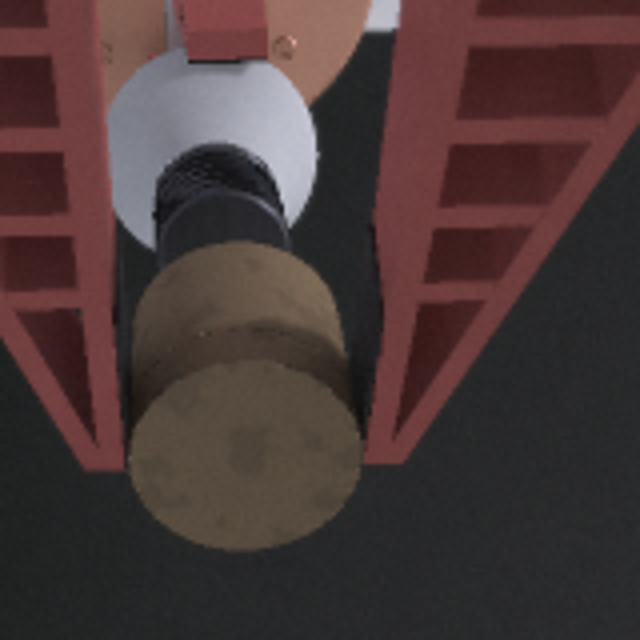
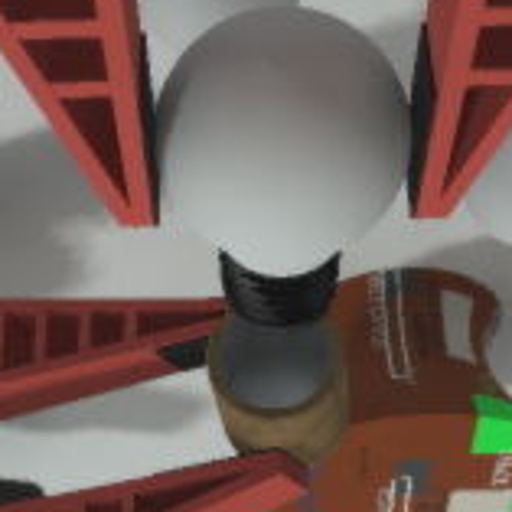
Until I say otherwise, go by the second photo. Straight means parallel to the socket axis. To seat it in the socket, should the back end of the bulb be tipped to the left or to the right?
left
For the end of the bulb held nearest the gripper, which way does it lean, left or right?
right
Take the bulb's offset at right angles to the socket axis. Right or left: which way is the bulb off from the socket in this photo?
It's off to the right.
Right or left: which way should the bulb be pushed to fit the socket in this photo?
It should be pushed to the left.
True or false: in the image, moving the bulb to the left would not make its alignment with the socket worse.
True
